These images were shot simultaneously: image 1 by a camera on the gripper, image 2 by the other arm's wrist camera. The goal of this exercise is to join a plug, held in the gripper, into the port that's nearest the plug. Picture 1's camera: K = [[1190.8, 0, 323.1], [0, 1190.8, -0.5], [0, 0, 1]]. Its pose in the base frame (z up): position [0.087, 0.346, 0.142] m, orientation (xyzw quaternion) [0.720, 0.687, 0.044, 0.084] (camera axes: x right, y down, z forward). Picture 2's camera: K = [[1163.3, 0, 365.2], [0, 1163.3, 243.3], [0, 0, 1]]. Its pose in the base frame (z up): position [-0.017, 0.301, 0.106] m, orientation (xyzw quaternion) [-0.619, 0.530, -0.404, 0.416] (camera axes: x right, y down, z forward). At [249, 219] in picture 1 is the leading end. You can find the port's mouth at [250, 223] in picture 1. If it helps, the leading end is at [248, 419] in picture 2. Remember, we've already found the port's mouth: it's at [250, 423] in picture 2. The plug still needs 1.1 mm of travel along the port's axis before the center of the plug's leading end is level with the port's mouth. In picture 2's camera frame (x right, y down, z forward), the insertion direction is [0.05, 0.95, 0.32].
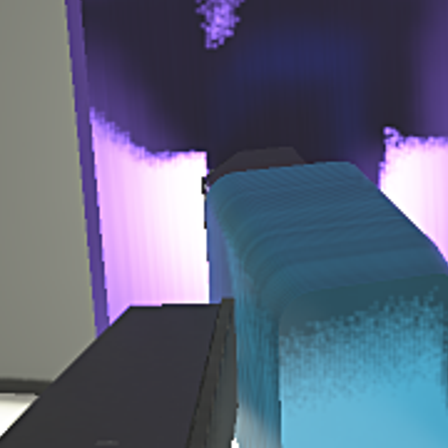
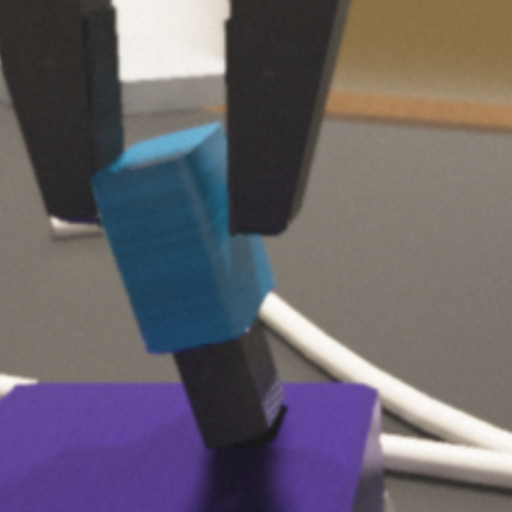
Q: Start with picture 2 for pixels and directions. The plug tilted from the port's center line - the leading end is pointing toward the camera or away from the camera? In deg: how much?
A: 3° toward

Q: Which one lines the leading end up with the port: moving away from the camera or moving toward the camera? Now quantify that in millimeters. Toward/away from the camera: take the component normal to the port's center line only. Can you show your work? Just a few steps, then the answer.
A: Picture 2: leading end at [248, 419], port at [250, 423]
Picture 1: leading end at [249, 219], port at [250, 223]
Let g be the gap along the axis, d the offset away from picture 2's camera, and s the offset to the right in picture 2
s ≈ -0.2 mm
In picture 2 it looks 0.6 mm out along the axis: 0.89 g + 0.45 d = 0.6
In picture 1 it looks -0.4 mm out along the axis: 0.35 g + 0.89 d + 0.29 s = -0.4
Solving: g = 1.1 mm, d = -0.8 mm
=> 0.8 mm away
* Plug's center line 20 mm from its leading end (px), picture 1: [299, 297]
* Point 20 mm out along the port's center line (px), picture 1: [250, 306]
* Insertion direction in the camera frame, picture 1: [-0.06, -0.18, 0.98]
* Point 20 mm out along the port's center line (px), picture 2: [238, 295]
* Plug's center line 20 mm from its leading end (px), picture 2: [206, 293]
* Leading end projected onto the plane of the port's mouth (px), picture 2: [249, 426]
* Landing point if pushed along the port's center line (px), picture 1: [249, 216]

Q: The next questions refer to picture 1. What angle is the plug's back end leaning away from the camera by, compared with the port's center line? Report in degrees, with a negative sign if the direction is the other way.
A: -1

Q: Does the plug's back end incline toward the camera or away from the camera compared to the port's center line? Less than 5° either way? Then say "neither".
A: neither
